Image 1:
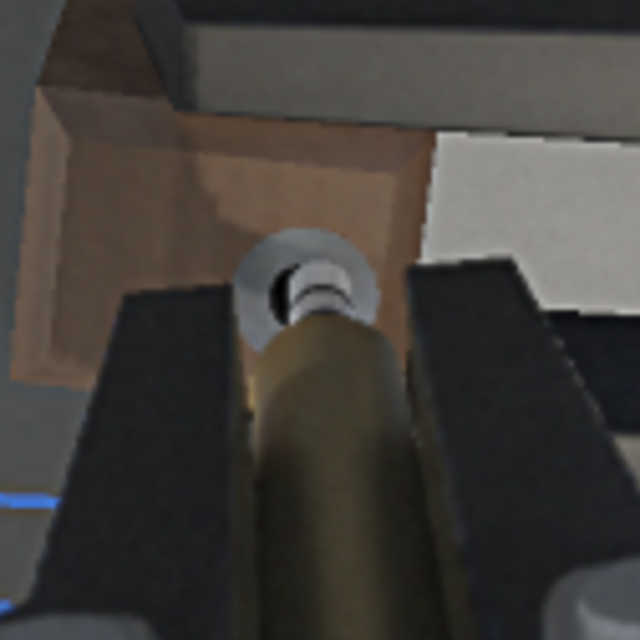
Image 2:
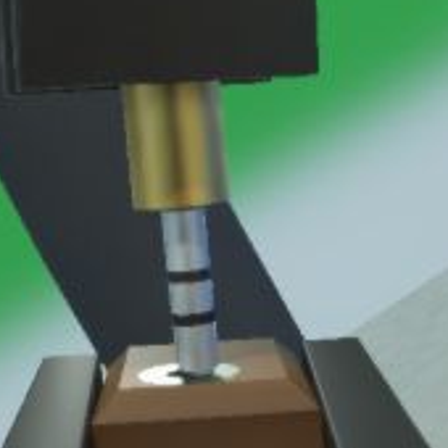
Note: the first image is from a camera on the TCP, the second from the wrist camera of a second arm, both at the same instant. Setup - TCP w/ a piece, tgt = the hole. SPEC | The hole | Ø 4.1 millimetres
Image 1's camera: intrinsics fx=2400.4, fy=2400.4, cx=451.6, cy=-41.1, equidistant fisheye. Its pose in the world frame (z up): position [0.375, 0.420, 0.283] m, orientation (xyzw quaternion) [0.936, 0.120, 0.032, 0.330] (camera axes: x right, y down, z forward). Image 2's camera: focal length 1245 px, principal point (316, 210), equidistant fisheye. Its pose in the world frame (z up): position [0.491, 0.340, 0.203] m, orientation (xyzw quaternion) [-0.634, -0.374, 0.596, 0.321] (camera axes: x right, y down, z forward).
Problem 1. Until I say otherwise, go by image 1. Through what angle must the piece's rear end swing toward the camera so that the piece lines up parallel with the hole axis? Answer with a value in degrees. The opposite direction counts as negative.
+2

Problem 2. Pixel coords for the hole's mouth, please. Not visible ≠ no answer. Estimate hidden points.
(304, 297)

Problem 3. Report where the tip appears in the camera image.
(318, 286)

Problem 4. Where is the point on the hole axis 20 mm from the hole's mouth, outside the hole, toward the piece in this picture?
(315, 431)

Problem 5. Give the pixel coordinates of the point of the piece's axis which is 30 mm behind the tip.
(343, 524)

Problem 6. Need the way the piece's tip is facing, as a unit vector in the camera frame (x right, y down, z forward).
[-0.09, -0.23, 0.97]

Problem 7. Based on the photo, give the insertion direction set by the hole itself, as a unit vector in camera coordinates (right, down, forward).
[-0.09, -0.19, 0.98]

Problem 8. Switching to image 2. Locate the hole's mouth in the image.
(189, 373)

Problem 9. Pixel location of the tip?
(199, 372)

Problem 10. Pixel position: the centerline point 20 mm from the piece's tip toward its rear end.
(174, 129)

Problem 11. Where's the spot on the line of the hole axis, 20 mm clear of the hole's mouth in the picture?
(173, 131)

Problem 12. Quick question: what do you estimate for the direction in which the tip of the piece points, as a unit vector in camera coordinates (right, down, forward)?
[0.09, 0.99, 0.09]

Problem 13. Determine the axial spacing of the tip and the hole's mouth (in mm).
0 mm

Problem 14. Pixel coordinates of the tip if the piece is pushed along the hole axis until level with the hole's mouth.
(199, 374)

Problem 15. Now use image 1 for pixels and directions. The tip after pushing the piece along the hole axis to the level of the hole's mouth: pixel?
(318, 285)
